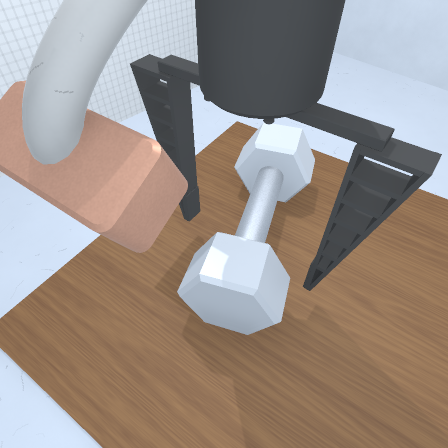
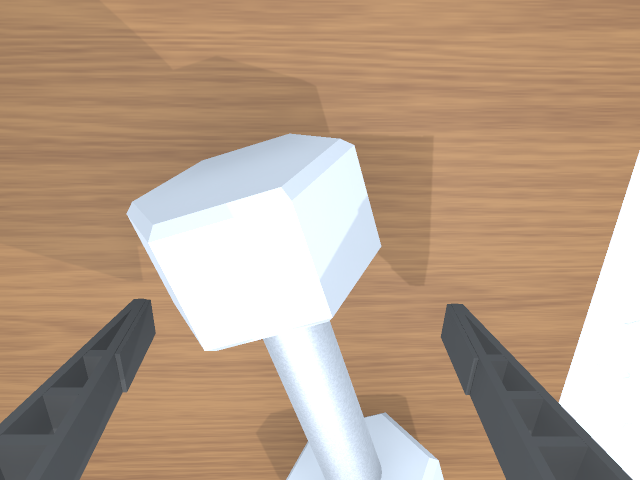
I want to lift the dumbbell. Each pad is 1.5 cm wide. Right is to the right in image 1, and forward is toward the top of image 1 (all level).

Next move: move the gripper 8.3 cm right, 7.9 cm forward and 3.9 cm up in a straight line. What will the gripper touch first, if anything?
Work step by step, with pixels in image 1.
Path of the gripper's tip: (246, 245) to (341, 145)
Height above the table: 2.6 cm to 6.4 cm
After 6.7 cm, a finger hits the dumbbell at (247, 157).
Answer: The dumbbell
